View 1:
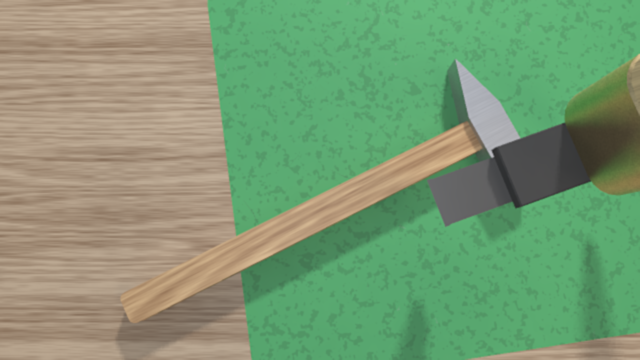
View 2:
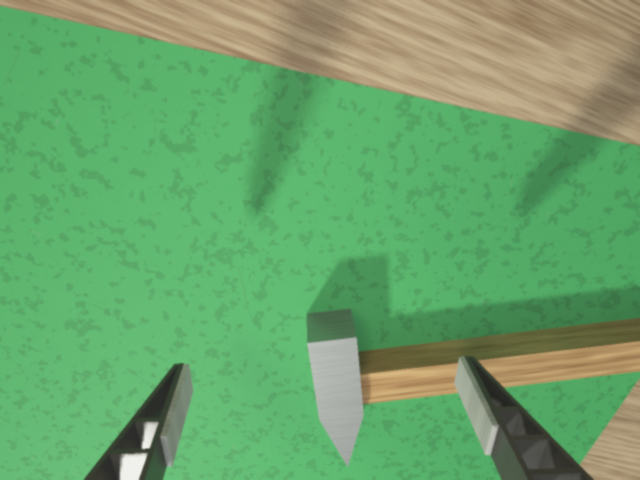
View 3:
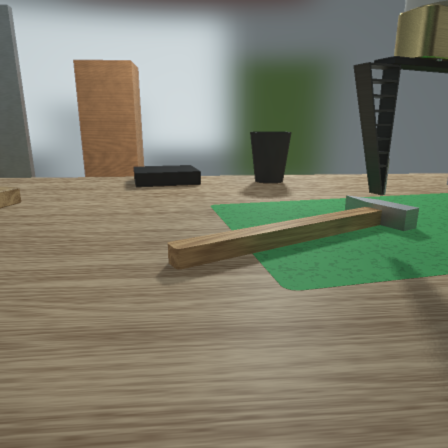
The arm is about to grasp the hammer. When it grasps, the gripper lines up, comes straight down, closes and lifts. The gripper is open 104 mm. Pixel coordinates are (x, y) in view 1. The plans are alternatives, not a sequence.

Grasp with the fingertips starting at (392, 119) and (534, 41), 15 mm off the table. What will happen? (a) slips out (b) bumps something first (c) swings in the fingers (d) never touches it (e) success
e

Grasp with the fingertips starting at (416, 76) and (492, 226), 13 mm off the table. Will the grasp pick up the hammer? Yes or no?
Yes

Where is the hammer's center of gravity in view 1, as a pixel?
(461, 146)

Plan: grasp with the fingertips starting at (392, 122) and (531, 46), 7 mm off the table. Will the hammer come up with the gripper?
Yes.

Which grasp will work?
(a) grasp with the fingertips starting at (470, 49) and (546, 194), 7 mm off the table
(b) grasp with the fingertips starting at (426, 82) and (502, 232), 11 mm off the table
(b)

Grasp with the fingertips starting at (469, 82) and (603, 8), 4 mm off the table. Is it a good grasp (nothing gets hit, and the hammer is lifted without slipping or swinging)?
No

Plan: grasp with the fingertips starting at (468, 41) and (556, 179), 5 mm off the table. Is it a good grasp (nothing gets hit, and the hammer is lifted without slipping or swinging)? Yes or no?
No

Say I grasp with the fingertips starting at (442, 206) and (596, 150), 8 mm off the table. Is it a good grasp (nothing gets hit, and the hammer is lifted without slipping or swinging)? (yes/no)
yes

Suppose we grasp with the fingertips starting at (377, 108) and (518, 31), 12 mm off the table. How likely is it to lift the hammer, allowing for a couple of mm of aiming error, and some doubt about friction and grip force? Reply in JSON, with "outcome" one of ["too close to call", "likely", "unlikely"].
{"outcome": "too close to call"}

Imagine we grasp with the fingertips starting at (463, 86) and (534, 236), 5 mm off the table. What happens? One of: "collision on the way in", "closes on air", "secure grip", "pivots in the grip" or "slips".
collision on the way in
